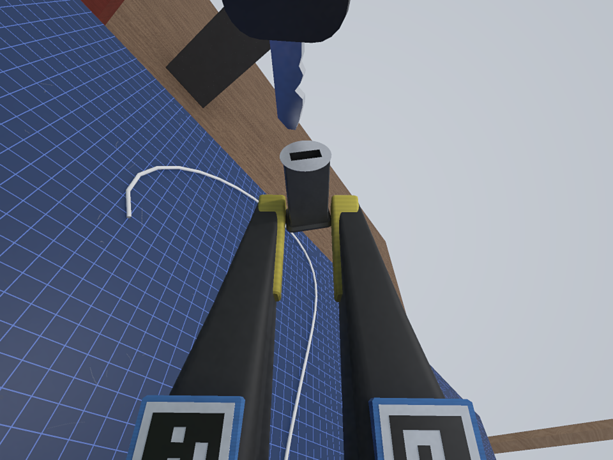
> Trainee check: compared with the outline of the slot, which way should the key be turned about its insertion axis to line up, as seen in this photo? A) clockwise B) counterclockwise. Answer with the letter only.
B
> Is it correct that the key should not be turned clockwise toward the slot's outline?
Yes
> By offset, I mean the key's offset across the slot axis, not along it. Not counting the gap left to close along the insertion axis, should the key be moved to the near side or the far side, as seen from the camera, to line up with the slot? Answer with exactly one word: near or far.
near
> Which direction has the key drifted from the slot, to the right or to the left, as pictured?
It has drifted to the left.
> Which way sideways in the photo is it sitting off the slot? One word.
left
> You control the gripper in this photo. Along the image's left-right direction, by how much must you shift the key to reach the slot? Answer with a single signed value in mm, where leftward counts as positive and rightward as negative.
-3.0 mm
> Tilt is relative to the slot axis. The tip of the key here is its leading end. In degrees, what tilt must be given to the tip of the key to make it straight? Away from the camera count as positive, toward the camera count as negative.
-2°
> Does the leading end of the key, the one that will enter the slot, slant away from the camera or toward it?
away
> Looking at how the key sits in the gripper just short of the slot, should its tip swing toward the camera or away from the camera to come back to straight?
Its tip should swing 2° toward the camera.
